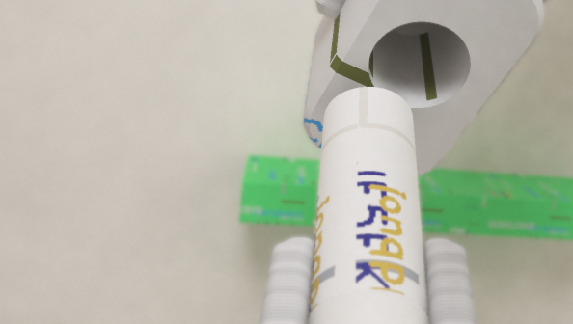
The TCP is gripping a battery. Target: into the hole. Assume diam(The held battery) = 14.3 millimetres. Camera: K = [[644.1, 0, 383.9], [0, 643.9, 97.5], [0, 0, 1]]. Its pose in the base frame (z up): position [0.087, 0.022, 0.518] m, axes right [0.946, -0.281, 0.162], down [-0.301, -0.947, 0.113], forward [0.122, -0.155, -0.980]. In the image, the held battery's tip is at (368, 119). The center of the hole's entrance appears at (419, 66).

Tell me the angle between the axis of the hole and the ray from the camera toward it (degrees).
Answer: 33°
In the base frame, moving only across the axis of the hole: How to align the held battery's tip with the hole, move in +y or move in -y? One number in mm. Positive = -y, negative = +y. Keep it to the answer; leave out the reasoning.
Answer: -4.7
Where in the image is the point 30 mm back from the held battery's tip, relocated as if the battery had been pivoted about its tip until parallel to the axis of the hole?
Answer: (366, 266)
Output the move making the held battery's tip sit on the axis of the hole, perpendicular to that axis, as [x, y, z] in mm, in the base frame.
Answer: [9.1, 4.7, 5.0]
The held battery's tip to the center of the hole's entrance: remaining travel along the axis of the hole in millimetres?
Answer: 2.9 mm
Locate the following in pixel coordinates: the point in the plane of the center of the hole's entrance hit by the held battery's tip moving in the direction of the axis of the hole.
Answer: (368, 108)
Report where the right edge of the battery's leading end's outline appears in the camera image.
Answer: (412, 117)
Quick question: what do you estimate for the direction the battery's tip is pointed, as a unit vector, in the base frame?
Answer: [0.27, 0.51, -0.82]
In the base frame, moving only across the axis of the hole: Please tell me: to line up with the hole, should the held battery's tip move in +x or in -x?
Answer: +x
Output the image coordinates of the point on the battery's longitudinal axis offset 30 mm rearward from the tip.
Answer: (368, 282)
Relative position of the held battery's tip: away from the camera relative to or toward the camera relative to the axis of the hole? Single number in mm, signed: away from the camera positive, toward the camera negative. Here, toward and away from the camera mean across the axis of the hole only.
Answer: 7.7
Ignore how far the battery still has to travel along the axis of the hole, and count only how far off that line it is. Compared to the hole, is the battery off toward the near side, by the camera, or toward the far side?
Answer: Toward the far side, 7.7 mm.
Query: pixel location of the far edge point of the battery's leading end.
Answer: (370, 150)
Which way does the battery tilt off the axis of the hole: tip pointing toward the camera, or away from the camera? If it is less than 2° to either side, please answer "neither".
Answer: Toward
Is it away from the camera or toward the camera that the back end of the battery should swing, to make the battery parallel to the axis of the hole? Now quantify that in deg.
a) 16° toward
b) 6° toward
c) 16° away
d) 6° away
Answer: b
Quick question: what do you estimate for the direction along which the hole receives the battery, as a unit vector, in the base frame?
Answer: [0.26, 0.42, -0.87]
